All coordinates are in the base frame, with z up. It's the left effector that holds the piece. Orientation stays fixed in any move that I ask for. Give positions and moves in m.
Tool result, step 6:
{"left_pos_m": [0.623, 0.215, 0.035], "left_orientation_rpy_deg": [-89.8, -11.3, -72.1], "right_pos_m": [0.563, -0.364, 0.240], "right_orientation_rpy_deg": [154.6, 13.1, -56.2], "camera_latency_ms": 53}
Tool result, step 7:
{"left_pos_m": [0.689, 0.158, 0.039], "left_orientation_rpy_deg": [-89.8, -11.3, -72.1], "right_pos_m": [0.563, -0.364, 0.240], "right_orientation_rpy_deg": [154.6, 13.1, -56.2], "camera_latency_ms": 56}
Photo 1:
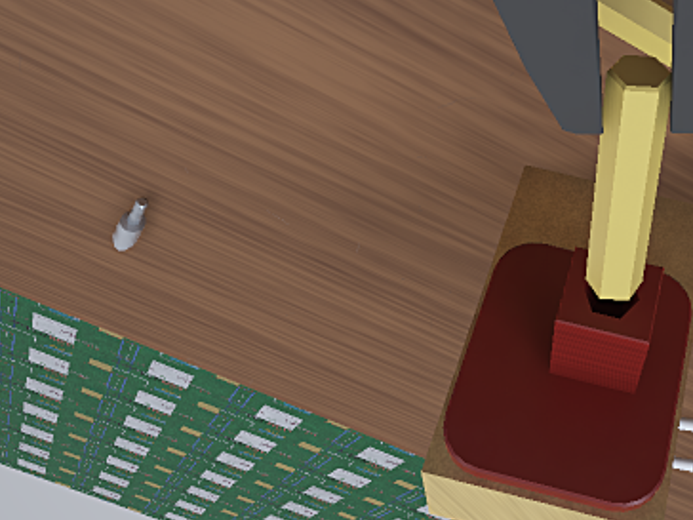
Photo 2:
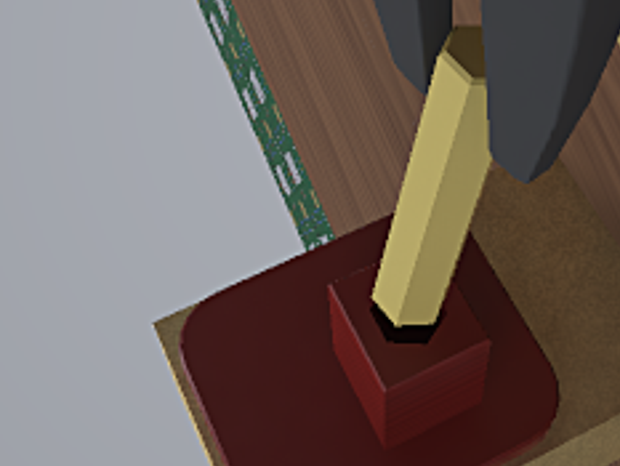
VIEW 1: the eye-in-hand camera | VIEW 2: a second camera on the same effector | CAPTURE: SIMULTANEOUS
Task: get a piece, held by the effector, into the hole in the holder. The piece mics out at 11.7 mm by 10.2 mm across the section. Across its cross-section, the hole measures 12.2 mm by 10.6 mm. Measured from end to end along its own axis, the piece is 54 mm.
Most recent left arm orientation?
[-89.8, -11.3, -72.1]
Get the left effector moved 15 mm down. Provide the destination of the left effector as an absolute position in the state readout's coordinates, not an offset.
[0.689, 0.158, 0.024]
